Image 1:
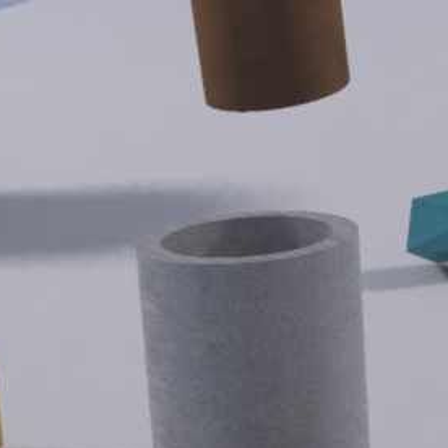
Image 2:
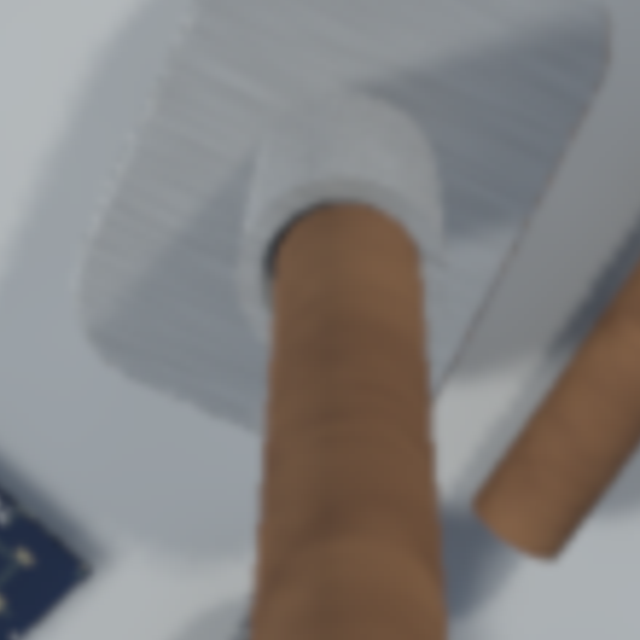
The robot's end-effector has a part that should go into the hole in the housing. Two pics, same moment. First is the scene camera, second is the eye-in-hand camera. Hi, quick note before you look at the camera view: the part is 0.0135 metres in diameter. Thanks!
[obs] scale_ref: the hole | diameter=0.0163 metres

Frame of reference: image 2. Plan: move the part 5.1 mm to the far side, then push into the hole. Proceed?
Not yet. Swing the part's back end 7° to the near side, pivoting on its tip. Then make that move, and push it straight in.
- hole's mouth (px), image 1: (246,236)
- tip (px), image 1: (277,89)
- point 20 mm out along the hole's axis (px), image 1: (231,19)
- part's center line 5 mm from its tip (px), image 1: (270,36)
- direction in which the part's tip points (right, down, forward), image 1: [0.17, 0.90, 0.41]
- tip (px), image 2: (349,270)
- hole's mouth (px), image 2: (342,279)
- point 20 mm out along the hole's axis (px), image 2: (340,349)
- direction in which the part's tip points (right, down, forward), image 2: [0.00, -0.43, 0.90]
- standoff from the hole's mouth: 12.8 mm
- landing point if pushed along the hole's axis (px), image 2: (350,230)
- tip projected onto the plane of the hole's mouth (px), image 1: (285,224)

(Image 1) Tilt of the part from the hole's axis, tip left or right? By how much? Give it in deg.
4° right

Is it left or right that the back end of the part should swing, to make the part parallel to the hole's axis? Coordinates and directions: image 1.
right

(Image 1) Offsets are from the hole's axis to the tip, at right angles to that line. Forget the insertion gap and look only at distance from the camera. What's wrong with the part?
Too far from the camera.

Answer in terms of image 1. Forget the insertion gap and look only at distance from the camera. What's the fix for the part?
Move it toward the camera.
